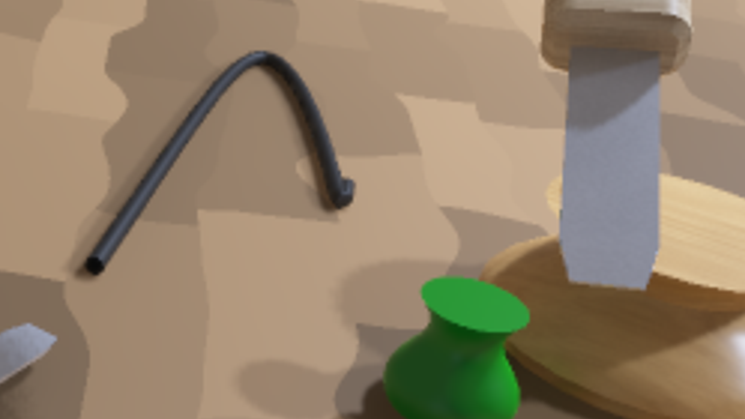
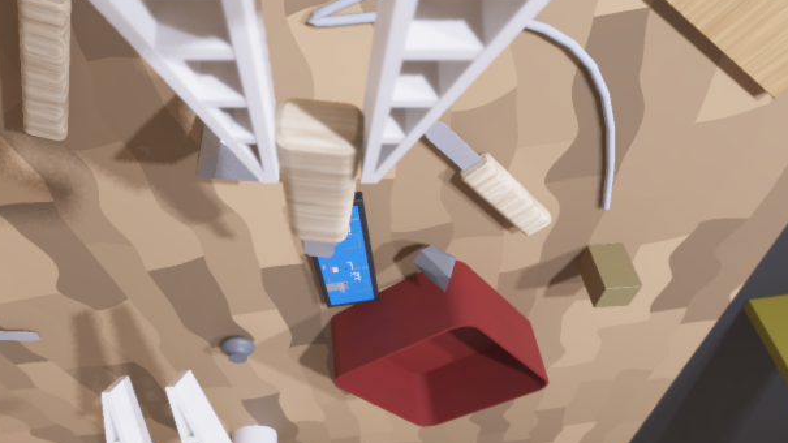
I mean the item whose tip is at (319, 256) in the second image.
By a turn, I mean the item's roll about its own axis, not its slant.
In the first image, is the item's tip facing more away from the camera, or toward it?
toward
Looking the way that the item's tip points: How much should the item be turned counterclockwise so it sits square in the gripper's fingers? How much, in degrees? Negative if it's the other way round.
6
